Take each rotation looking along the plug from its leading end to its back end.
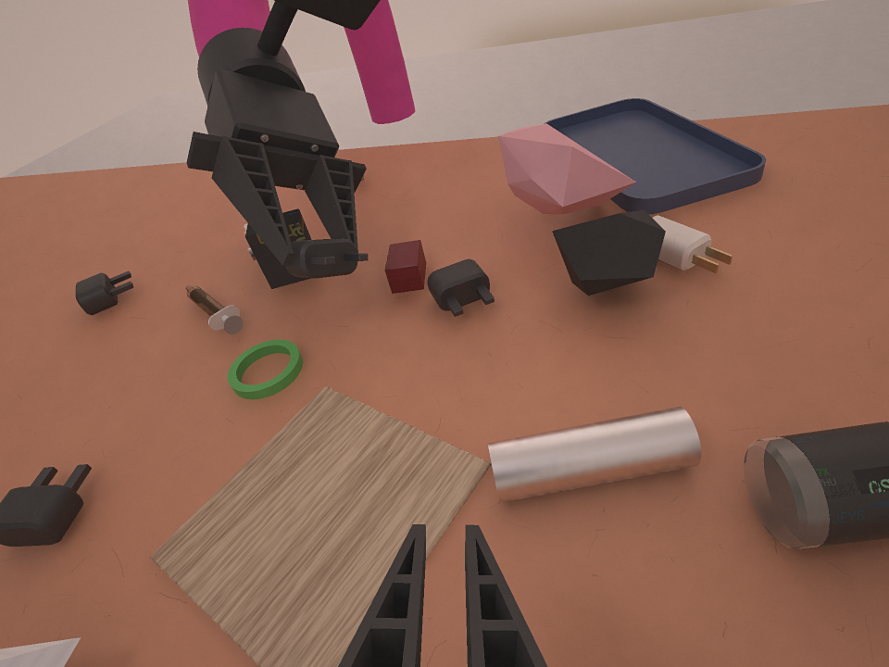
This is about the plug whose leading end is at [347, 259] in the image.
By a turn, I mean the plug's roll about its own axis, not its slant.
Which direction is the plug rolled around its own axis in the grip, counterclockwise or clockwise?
Counterclockwise
